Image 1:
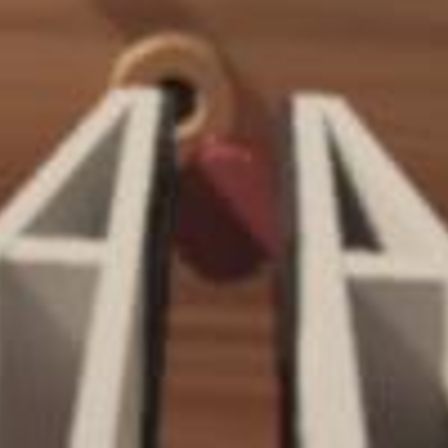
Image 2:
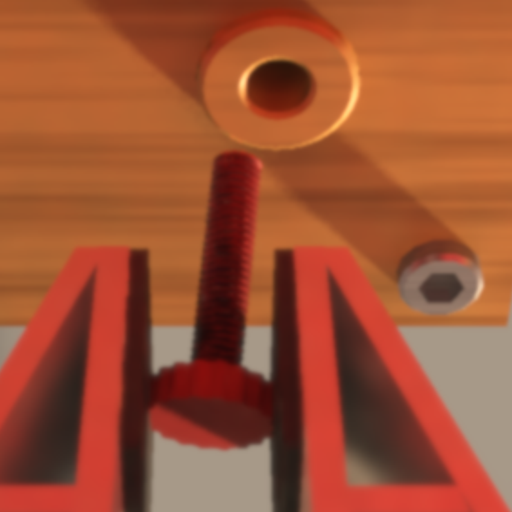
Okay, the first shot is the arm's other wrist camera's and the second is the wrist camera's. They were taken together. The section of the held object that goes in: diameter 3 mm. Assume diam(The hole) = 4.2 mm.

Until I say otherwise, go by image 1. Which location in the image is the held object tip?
[204, 154]
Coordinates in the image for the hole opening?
[173, 105]
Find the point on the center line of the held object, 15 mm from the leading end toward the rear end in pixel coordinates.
[222, 210]
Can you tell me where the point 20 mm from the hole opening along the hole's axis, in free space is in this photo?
[157, 275]
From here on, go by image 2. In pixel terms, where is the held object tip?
[237, 163]
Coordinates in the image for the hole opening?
[278, 89]
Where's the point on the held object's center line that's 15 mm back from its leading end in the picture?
[213, 391]
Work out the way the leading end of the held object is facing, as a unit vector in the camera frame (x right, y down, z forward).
[0.10, -0.88, 0.47]
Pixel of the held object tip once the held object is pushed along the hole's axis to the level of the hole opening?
[235, 93]
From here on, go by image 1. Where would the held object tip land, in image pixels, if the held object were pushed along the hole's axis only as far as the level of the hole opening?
[207, 102]
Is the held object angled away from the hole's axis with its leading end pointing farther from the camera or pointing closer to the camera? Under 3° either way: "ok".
Farther
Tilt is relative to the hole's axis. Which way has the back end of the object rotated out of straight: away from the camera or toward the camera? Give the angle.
Toward the camera, 19°
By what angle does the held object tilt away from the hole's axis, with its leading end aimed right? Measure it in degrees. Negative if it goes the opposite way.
-5
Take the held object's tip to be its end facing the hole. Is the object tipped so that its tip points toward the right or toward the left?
Its tip points toward the left.
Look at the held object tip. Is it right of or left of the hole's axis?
Right
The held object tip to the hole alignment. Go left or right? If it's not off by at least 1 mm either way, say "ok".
Left
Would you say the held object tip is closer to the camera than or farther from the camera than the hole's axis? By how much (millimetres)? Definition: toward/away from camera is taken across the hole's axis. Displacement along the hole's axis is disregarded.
0 mm
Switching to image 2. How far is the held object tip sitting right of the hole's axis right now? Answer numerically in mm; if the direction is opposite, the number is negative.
-3
